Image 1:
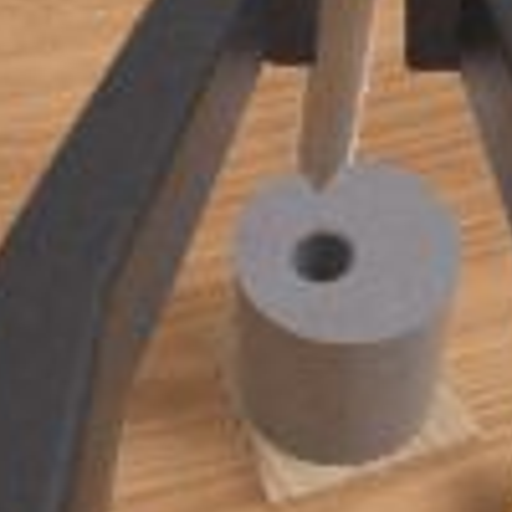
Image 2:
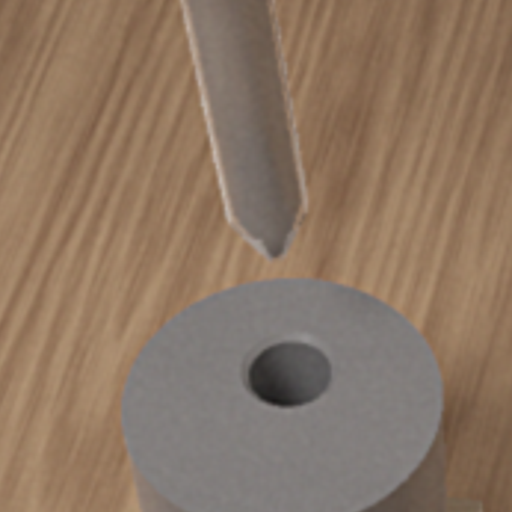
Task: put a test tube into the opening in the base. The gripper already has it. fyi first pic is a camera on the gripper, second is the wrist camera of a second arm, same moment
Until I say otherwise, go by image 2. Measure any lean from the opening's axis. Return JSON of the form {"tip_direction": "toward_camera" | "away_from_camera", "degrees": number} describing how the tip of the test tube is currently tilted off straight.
{"tip_direction": "away_from_camera", "degrees": 3}

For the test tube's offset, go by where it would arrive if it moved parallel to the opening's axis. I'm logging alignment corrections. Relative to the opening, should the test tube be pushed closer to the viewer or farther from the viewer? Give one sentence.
It should be pushed closer to the viewer.

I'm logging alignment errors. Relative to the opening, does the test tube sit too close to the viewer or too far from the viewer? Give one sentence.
It sits too far from the viewer.

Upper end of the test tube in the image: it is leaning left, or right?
left
